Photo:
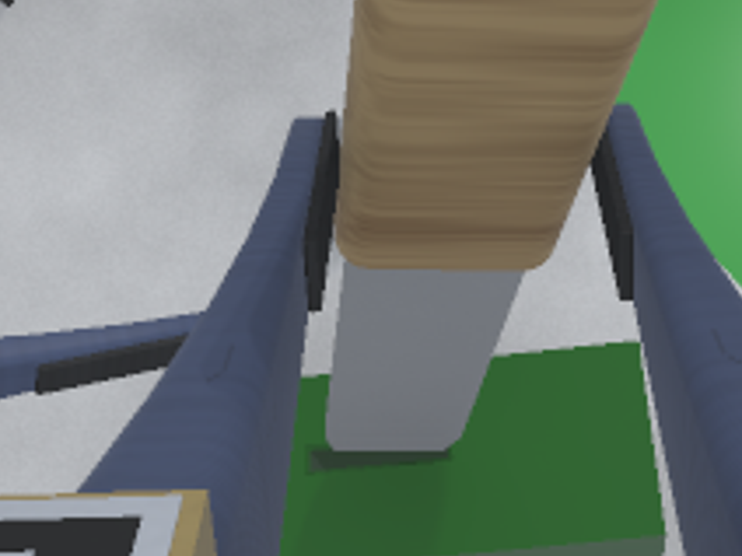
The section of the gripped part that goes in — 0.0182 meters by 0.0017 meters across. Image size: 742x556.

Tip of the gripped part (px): [388, 448]
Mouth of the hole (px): [377, 452]
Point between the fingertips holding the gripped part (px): [463, 135]
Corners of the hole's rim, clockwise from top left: [308, 449], [445, 435], [447, 456], [309, 470]
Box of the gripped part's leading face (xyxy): [334, 444, 442, 451]
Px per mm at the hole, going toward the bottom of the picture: 7.1
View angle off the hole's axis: 15.9°
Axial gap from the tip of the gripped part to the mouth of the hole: 2 mm
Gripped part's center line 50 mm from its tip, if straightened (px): [322, 339]
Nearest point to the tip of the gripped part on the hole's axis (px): [375, 449]
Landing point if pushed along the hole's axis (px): [390, 451]
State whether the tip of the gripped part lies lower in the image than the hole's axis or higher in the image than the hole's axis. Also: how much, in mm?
0 mm
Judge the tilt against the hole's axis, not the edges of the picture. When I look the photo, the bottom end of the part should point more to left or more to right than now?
right
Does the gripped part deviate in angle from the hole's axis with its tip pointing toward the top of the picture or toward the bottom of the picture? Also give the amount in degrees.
Down, 3.3°
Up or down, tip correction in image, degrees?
Up 3.3°
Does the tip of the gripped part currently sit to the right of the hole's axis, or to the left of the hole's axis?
Right
